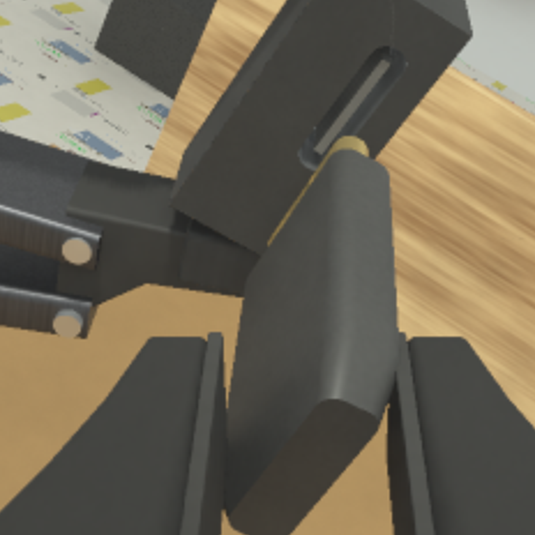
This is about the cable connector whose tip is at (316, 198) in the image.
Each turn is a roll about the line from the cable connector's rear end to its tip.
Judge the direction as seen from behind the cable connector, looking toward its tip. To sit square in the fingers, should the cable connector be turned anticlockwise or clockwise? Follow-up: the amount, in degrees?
30 degrees anticlockwise

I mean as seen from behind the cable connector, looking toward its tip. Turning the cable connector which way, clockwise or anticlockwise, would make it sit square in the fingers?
anticlockwise

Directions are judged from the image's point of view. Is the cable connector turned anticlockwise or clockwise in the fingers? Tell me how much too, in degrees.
30 degrees clockwise
